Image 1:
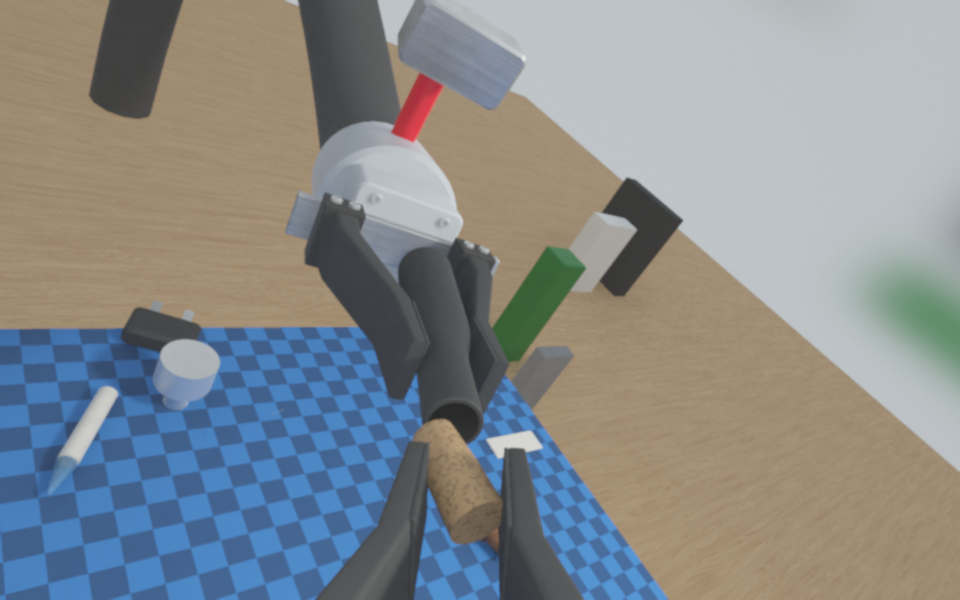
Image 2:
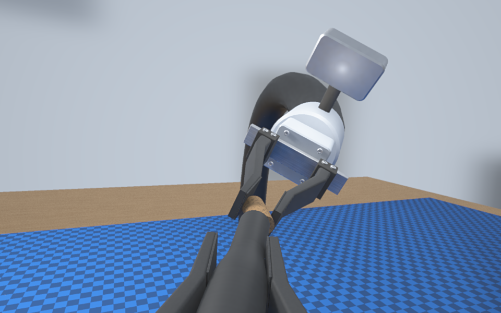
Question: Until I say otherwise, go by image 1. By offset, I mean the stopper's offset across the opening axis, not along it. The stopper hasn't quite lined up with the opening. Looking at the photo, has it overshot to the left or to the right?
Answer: It has overshot to the left.
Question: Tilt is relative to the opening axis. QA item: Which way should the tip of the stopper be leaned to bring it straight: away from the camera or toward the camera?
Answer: The tip should be leaned 15° away from the camera.
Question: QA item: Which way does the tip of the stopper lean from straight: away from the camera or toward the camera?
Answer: The tip leans 15° toward the camera.
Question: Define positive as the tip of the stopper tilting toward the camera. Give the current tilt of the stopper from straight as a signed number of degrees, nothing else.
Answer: 15
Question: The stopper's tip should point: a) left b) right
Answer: b
